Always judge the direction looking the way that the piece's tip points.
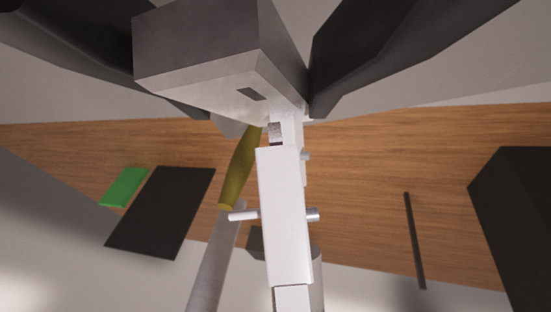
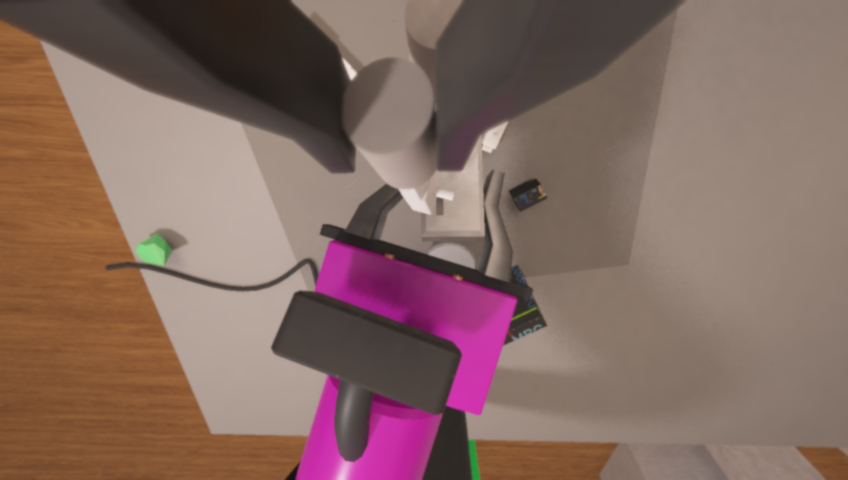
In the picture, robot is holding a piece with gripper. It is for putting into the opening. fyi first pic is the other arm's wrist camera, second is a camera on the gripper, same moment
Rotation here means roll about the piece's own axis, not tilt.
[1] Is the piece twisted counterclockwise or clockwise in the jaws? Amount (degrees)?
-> clockwise, 17°
